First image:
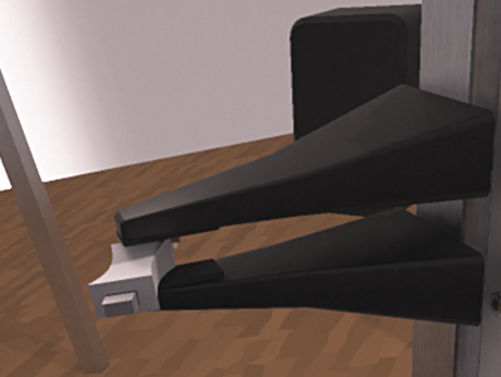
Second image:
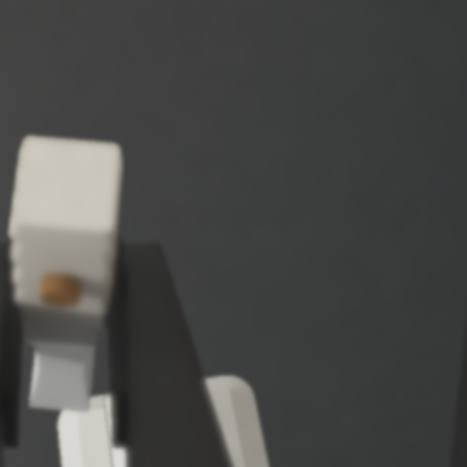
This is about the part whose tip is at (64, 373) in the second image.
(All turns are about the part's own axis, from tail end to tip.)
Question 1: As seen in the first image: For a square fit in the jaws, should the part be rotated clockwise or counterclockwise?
Clockwise

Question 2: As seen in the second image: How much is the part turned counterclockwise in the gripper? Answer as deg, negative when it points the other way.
-6
